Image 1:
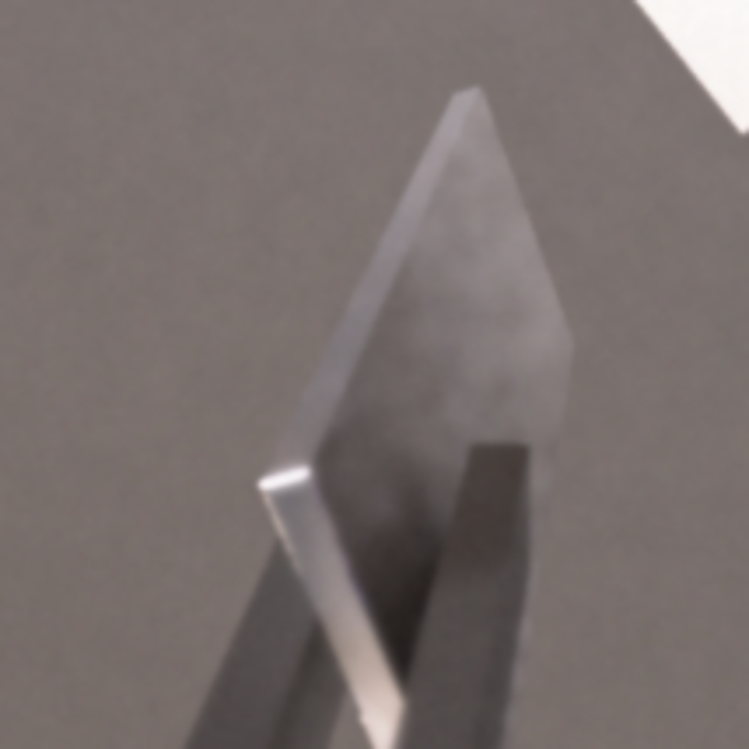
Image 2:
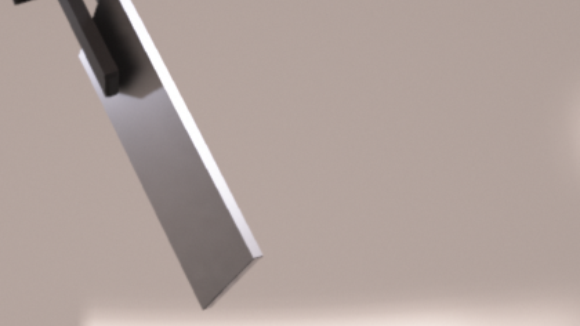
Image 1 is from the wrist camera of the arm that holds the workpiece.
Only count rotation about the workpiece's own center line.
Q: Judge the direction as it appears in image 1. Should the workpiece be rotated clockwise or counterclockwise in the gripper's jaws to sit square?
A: Clockwise

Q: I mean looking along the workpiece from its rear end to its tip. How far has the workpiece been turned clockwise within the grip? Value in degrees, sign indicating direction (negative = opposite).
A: -20

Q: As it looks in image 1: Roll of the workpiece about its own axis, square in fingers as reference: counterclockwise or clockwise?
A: Counterclockwise
